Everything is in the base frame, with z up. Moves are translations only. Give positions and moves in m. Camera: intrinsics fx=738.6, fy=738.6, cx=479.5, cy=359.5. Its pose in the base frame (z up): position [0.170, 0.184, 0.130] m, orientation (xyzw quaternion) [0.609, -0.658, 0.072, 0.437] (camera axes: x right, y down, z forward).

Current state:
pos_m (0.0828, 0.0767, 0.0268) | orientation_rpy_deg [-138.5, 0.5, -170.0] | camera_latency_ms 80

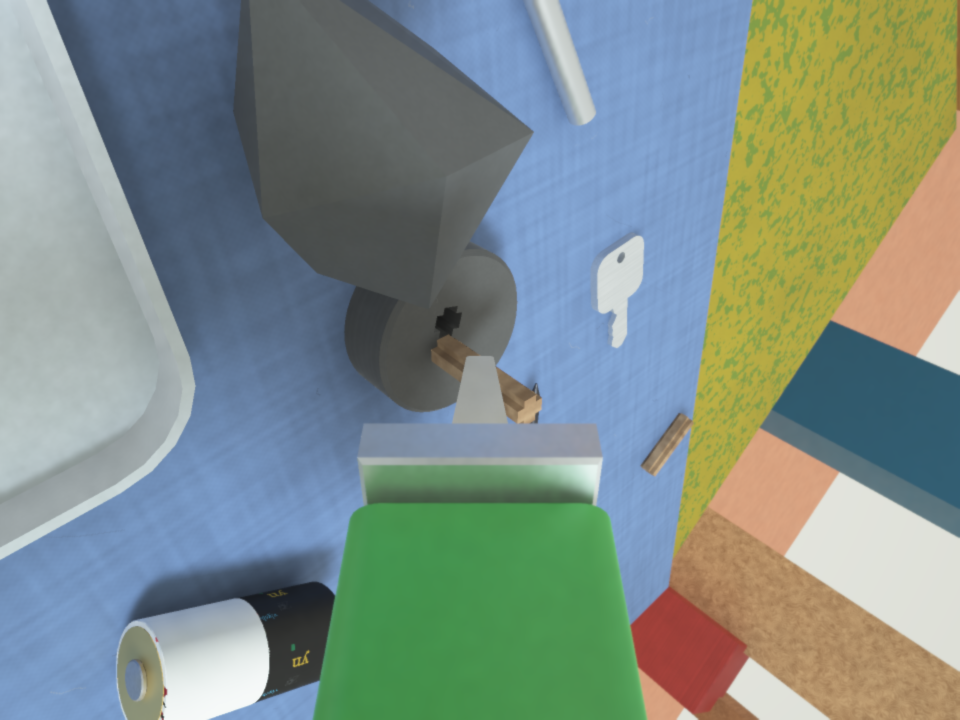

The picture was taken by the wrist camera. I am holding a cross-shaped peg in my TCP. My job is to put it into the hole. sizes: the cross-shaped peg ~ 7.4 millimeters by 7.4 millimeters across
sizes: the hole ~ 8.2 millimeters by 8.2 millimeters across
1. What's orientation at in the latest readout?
[-138.5, 0.5, -170.0]
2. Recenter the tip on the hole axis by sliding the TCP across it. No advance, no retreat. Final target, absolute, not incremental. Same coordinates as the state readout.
(0.0889, 0.0743, 0.0268)
